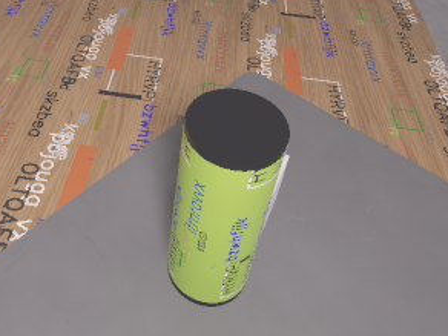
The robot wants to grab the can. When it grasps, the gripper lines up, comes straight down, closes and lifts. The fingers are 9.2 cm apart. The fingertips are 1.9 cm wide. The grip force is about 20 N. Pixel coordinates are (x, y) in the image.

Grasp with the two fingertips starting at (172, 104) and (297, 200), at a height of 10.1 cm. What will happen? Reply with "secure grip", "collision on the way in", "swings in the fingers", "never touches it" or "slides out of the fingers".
secure grip
